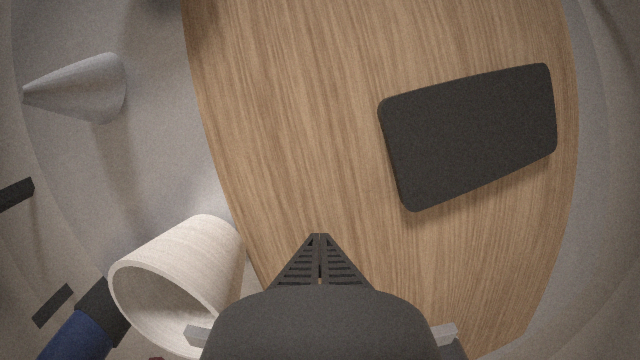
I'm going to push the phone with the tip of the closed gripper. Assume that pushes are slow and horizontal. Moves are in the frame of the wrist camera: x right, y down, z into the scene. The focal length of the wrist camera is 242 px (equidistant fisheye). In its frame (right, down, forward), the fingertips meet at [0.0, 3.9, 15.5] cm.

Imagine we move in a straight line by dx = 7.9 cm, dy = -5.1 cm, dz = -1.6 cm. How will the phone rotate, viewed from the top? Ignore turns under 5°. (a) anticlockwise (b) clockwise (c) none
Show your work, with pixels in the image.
The push goes from [319, 239] to [444, 160].
In the image, it goes mostly right.
The center of mass is at [490, 127].
The push's line passes through the center of mass.
Pushing right, through the center of mass, slides it with almost no turn.
Answer: c

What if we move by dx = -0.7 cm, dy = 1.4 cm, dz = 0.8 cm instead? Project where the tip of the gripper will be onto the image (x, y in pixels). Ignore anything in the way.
[310, 255]

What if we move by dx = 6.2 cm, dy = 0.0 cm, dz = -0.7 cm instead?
[413, 238]
